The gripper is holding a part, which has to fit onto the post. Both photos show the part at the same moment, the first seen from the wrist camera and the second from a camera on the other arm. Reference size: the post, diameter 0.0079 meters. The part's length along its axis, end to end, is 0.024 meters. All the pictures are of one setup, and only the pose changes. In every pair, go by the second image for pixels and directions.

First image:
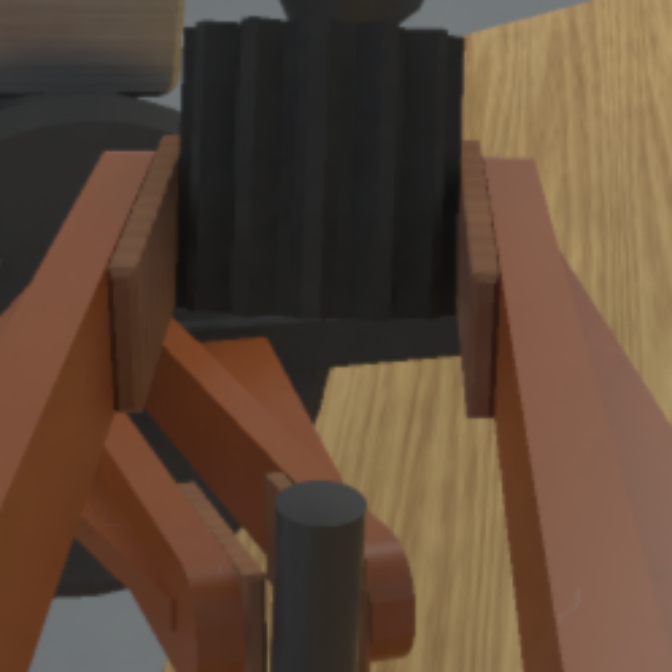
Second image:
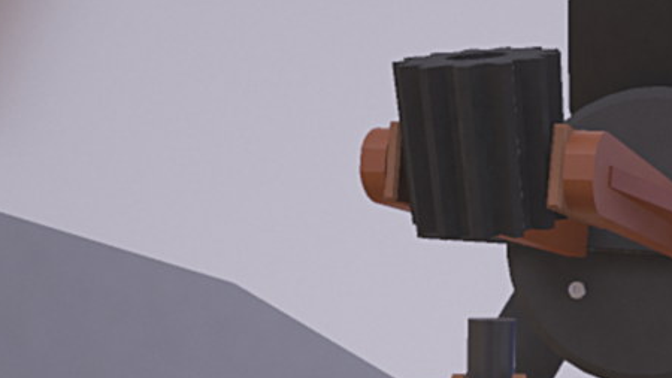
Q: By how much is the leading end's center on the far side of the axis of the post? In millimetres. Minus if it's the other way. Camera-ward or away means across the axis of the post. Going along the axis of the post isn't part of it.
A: -5
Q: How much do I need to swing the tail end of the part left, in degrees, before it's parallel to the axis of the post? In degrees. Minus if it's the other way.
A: -6
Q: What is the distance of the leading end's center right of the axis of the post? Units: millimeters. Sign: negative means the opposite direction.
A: 0
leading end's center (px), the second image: x=490, y=217
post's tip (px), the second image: x=491, y=319
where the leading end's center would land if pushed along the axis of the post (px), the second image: x=488, y=321

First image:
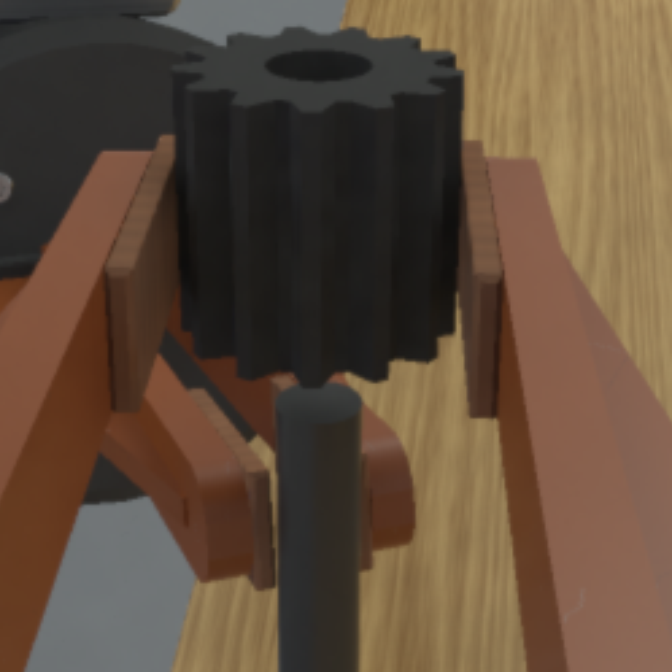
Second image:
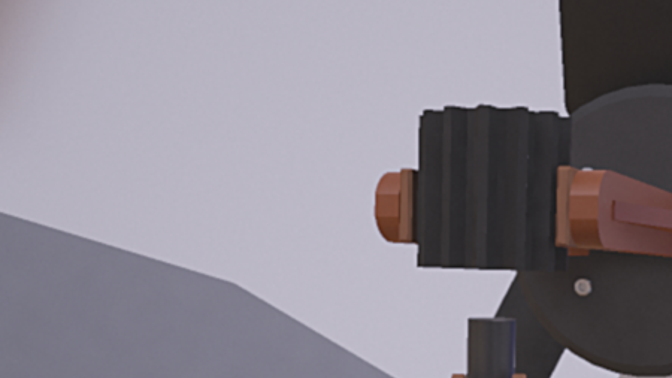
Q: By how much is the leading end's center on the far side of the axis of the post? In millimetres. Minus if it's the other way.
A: 0
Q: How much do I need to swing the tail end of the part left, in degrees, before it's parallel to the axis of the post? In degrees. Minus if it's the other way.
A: 0
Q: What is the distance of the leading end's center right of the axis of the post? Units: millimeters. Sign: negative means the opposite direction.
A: 0
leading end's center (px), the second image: x=492, y=269
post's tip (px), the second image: x=491, y=319
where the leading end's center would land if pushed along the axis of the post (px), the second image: x=491, y=319
